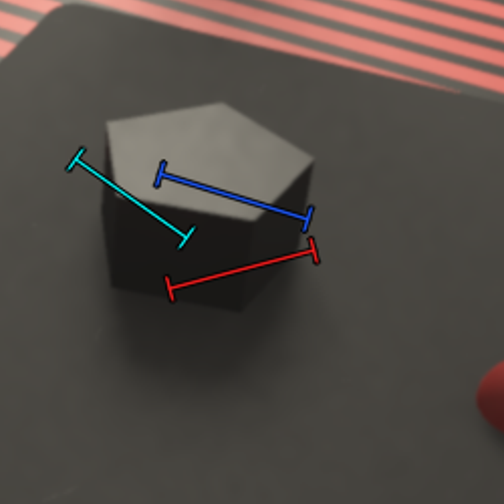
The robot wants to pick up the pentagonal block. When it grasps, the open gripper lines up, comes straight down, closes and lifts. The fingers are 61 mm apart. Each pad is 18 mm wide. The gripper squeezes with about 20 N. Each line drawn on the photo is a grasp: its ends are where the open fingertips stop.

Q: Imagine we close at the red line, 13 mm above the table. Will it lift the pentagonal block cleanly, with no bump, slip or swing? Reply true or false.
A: false
